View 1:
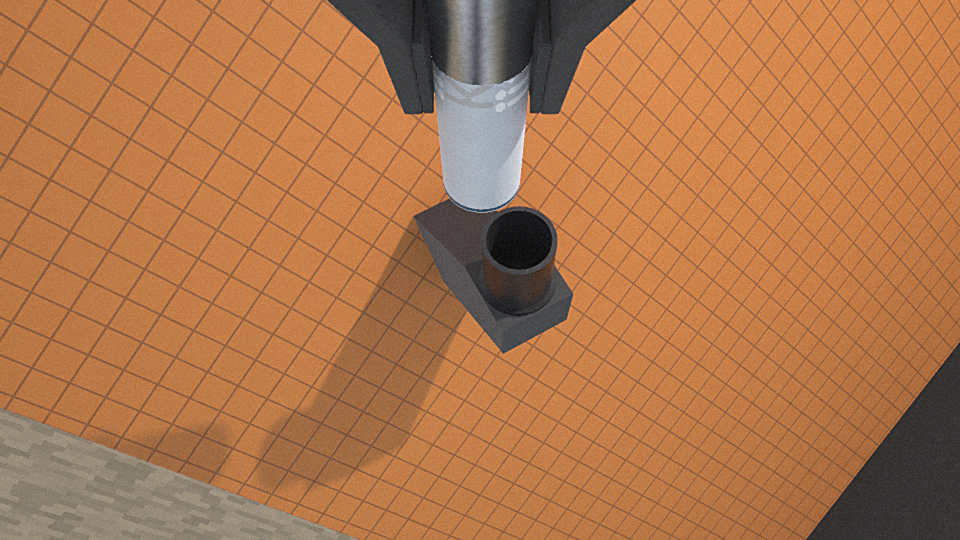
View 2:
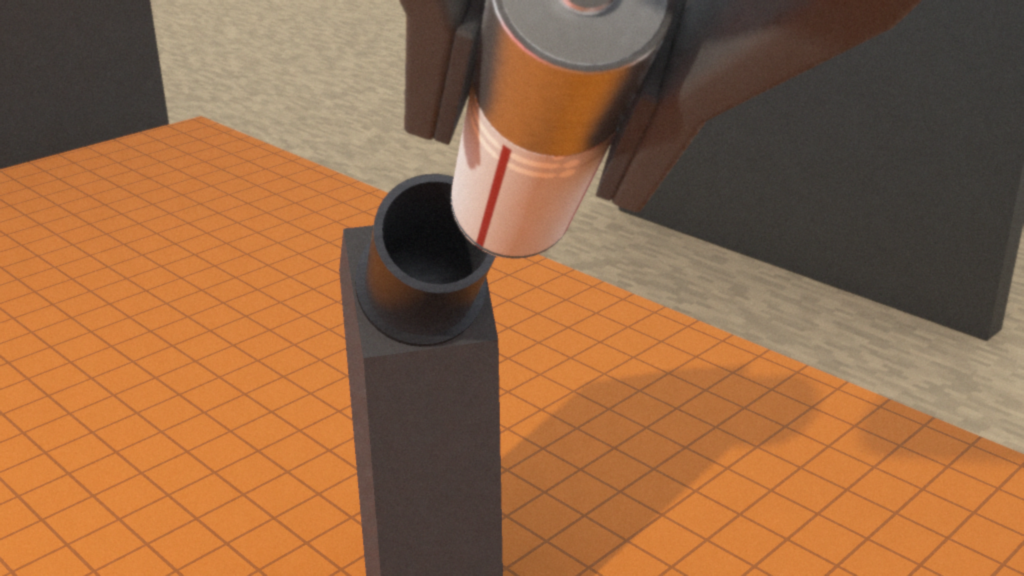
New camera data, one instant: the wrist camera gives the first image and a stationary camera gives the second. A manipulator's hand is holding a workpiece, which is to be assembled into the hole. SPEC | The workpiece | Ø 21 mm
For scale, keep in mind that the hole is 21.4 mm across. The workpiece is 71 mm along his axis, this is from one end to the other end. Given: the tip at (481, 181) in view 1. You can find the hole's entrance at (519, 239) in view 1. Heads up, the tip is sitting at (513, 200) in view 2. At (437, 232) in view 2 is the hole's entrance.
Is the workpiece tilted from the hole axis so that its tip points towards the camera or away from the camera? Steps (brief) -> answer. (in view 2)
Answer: Tip at (513, 200)
50 mm back along its center line: (557, 67)
If it were straight, that would be at (580, 54)
The difference has a component of 20.4 px towards the camera
At about 6.76 px/mm, that's 20.4 / 6.76 = 3.0 mm
Its rear end leans asin(3.0 / 50) = 3° that way, so its tip points away from the camera
Answer: Away
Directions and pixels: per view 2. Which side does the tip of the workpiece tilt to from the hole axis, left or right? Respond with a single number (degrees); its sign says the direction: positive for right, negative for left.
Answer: 2
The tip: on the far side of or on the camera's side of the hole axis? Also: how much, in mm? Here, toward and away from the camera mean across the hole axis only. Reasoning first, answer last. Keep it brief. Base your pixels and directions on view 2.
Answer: View 2: tip at (513, 200), hole at (437, 232)
View 1: tip at (481, 181), hole at (519, 239)
Let g be the gap along the axis, d the offset away from view 2's camera, and s the offset to the right in view 2
s ≈ 10.7 mm
In view 2 it looks 9.1 mm out along the axis: 0.37 g + 0.93 d - 0.06 s = 9.1
In view 1 it looks 15.7 mm out along the axis: 0.46 g - 0.89 d - 0.02 s = 15.7
Solving: g = 31.0 mm, d = -1.9 mm
Answer: Camera's side, 1.9 mm
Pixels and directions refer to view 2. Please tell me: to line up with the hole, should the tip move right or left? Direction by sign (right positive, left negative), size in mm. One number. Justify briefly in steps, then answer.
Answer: Tip at (513, 200), hole at (437, 232)
Gap along the axis ≈ 31.1 mm
Pushed straight in, it lands at (485, 260)
Its miss has a component of 54.9 px right
Scale that way ≈ 5.15 px/mm
Offset = 54.9 / 5.15 = 10.7 mm
Answer: -10.7
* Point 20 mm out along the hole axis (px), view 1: (519, 207)
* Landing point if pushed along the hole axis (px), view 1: (486, 234)
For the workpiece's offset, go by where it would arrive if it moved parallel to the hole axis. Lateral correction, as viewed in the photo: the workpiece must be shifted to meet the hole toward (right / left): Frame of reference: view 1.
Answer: Right
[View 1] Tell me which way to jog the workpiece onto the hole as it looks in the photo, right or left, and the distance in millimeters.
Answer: Right, 10.6 millimeters
